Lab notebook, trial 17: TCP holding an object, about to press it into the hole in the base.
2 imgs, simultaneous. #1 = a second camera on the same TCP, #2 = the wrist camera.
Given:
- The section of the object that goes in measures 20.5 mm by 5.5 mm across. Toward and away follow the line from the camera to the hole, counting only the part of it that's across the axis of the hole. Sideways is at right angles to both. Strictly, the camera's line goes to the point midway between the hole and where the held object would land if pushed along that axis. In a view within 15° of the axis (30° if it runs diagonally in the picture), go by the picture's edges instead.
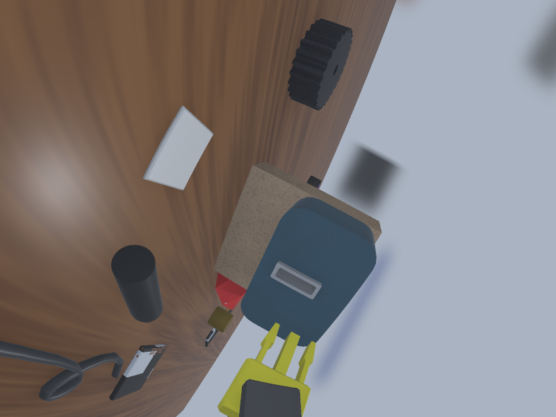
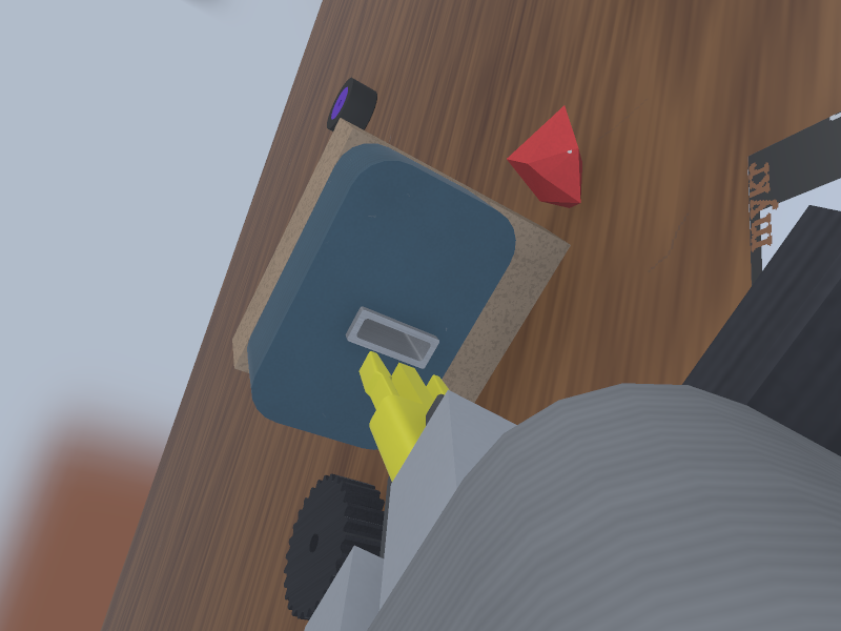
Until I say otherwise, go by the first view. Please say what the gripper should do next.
Shift the object 8.8 mm left and 4.8 mm closer to the camera. Then guide it straight in.
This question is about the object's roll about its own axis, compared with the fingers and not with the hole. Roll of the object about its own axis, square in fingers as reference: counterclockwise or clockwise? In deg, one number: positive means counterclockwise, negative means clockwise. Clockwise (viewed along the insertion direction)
0
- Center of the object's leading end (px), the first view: [293, 336]
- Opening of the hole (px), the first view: [295, 281]
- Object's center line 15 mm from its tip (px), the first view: [282, 363]
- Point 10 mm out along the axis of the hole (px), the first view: [290, 292]
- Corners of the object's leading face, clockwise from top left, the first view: [275, 322], [316, 343], [309, 350], [270, 330]
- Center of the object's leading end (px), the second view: [400, 374]
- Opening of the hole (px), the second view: [394, 340]
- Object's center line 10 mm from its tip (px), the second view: [413, 397]
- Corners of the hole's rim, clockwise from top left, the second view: [365, 317], [432, 343], [421, 362], [355, 336]
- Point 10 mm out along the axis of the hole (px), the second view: [404, 357]
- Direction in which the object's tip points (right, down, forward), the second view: [-0.29, -0.39, 0.87]
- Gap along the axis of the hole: 31.0 mm
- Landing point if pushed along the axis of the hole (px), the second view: [370, 317]
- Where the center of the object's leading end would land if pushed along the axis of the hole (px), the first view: [308, 295]
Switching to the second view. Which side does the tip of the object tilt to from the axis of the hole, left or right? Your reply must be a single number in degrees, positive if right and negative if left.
-1
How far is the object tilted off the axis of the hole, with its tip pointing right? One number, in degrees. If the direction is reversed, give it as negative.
-1
